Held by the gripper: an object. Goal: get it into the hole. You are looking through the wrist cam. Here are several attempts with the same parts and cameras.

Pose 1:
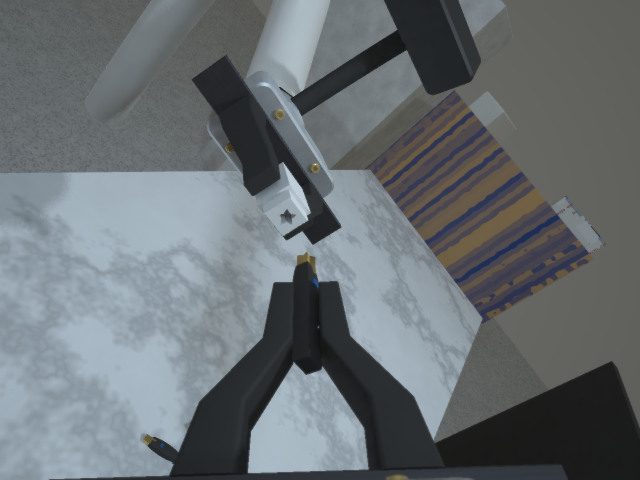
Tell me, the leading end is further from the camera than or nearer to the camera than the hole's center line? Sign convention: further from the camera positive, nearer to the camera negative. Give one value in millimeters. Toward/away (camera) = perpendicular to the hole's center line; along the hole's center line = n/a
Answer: +7.7
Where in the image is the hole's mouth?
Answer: [286, 217]
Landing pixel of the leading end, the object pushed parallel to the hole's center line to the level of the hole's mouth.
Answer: [298, 232]

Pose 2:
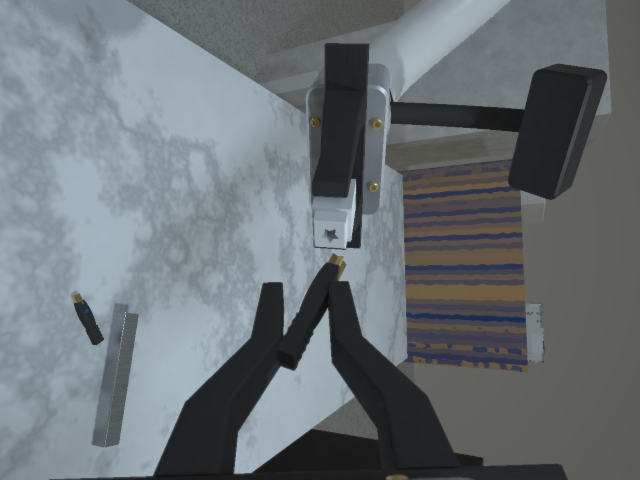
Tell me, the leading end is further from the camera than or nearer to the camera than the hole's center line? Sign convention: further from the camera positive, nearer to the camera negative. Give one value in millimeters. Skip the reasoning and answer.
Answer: 0.0
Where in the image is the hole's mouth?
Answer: [329, 235]
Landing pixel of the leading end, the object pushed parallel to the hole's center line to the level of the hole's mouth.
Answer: [341, 237]

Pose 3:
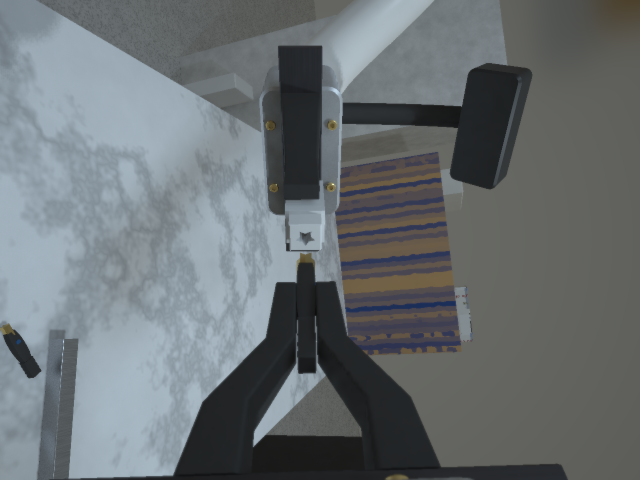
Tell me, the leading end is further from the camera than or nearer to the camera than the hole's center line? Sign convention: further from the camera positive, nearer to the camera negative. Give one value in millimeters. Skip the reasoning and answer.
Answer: 0.0
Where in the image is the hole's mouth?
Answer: [305, 238]
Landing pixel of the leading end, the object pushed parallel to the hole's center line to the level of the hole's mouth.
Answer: [305, 238]

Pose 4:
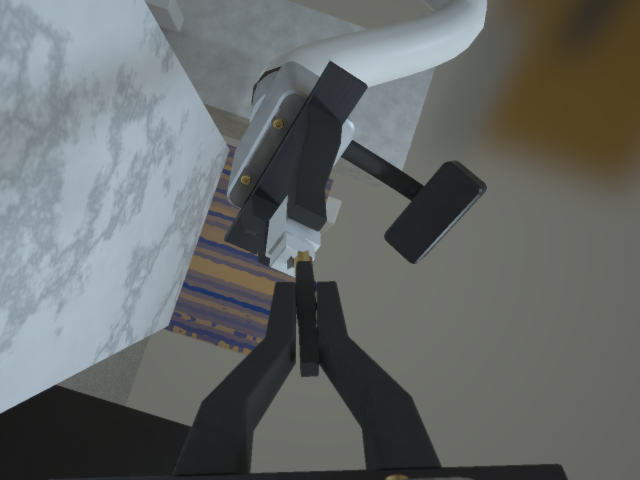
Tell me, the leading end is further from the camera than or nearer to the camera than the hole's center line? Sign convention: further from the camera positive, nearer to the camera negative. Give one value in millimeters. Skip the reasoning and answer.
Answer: -6.5
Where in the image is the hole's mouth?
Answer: [291, 263]
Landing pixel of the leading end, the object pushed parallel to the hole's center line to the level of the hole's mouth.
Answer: [303, 250]

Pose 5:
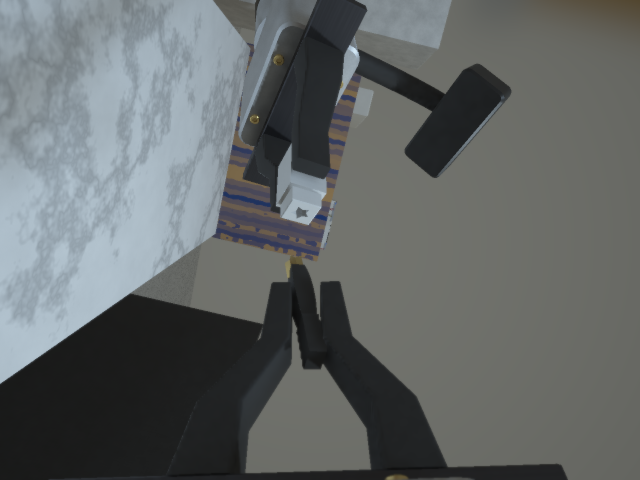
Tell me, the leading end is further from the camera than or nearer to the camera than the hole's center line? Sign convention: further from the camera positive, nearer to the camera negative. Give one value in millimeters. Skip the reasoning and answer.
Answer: -0.5
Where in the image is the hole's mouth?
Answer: [300, 212]
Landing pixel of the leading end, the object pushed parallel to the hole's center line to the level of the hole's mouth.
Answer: [295, 211]

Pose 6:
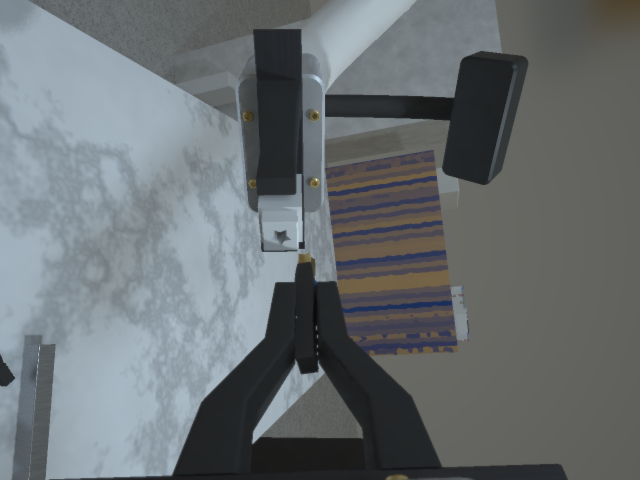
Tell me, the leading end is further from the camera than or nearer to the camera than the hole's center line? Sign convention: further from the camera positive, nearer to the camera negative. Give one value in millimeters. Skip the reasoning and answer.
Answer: +9.4
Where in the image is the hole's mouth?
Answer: [280, 237]
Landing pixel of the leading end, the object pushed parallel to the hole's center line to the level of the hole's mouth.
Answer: [305, 257]

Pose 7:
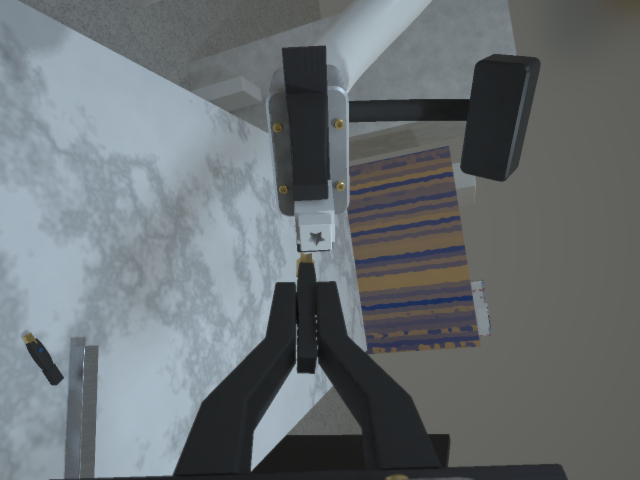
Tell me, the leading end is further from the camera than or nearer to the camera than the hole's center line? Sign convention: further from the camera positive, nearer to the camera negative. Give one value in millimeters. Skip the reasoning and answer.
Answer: -0.3
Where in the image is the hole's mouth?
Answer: [315, 238]
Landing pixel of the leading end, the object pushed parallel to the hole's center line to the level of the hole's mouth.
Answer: [305, 238]
